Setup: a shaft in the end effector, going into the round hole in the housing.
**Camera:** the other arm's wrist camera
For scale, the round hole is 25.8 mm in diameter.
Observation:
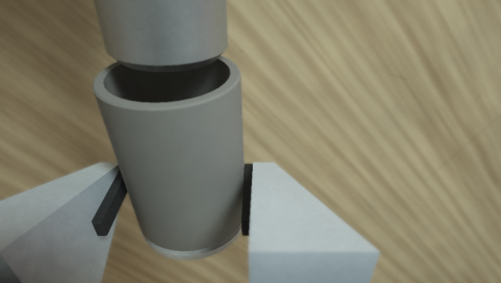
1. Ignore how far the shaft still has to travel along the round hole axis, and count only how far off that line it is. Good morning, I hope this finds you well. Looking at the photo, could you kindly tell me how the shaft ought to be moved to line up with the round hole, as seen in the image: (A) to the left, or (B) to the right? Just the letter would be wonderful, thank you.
A
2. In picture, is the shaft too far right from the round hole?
Yes
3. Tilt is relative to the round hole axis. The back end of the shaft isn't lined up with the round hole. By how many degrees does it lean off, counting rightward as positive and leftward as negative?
+2°
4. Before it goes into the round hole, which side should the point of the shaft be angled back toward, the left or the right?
It should be angled back toward the right.
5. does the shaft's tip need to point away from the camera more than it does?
yes
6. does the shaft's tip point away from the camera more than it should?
no
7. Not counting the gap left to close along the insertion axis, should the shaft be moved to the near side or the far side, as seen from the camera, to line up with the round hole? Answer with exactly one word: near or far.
near
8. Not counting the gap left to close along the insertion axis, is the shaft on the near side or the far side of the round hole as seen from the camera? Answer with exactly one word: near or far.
far
